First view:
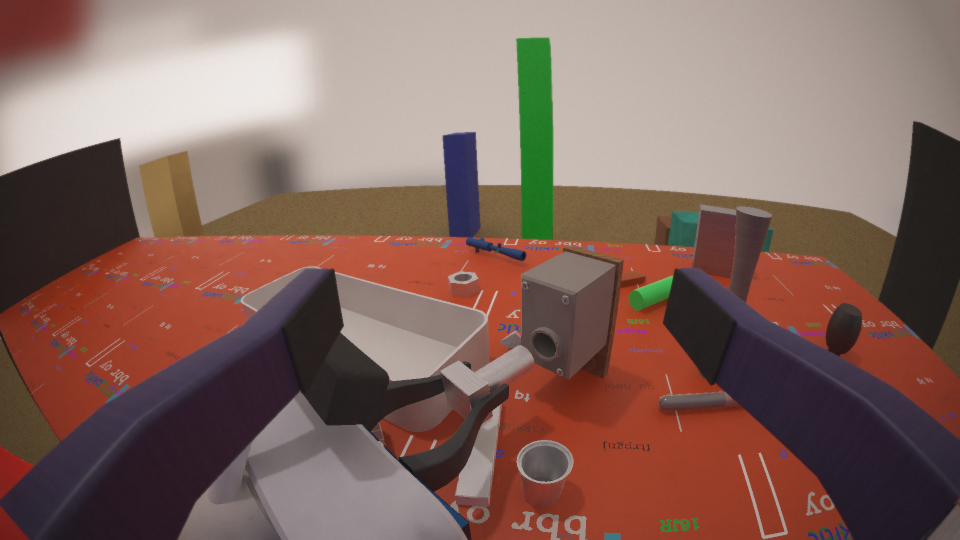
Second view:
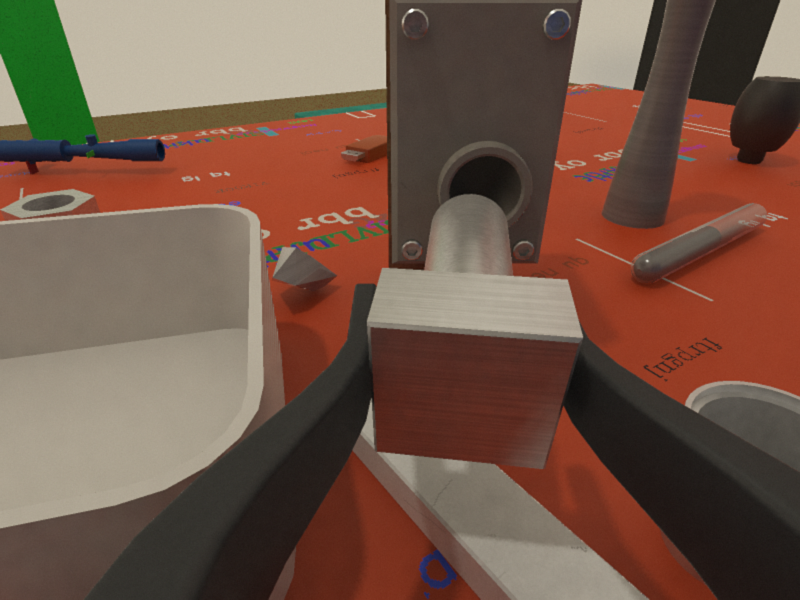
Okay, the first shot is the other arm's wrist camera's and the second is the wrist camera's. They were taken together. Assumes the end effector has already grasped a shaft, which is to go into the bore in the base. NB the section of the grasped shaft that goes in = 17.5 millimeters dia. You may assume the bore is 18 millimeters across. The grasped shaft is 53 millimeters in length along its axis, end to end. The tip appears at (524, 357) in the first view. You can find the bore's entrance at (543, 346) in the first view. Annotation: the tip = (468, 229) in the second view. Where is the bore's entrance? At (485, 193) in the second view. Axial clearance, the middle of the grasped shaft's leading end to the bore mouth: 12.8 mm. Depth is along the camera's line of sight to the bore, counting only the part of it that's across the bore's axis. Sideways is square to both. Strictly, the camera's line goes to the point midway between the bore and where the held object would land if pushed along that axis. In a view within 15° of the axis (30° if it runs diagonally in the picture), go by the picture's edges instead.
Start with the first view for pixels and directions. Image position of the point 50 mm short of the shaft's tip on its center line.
(461, 397)
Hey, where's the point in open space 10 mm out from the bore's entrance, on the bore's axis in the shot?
(534, 353)
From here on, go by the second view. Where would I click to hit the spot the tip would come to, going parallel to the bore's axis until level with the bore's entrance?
(462, 209)
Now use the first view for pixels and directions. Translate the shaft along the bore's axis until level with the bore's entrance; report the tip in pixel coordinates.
(536, 348)
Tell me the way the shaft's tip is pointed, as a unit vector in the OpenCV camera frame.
[0.78, -0.35, 0.52]
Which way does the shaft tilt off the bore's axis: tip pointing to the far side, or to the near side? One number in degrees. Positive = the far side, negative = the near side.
-8
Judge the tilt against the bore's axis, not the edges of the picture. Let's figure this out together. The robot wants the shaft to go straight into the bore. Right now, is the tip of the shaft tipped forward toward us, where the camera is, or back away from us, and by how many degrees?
Forward toward us, 8 degrees.
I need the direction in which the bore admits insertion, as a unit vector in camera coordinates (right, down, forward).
[0.70, -0.31, 0.64]
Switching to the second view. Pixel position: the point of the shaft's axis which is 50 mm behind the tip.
(464, 389)
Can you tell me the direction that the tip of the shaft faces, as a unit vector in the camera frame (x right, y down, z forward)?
[0.13, -0.59, 0.80]
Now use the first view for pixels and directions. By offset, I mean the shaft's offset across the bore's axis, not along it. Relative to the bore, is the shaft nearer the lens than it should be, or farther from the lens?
Farther
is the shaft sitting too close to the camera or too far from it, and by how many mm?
too far from the camera, 7 mm
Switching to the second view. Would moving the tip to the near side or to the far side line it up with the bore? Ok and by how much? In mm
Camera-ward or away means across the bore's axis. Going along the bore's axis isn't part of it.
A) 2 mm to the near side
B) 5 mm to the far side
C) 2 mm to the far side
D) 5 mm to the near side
A
